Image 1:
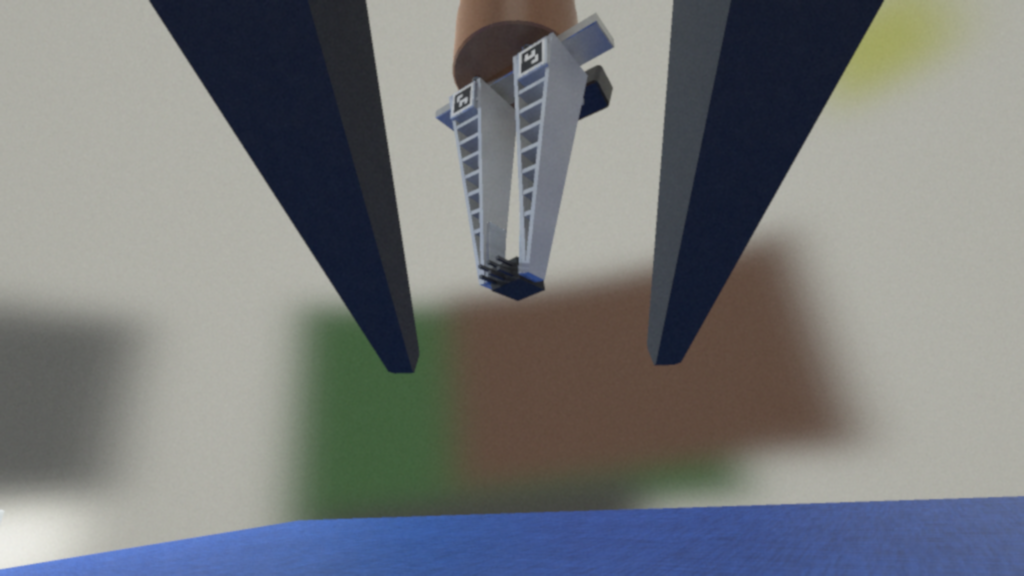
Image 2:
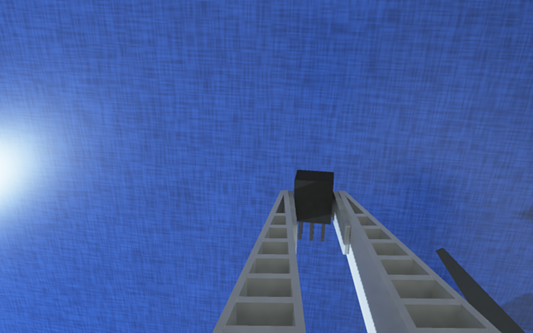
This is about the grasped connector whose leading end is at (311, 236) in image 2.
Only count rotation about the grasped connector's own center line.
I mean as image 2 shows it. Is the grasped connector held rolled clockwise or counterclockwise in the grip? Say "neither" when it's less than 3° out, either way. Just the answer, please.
Clockwise
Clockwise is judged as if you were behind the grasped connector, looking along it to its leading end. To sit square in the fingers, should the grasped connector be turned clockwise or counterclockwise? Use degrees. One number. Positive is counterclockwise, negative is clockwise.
9.2
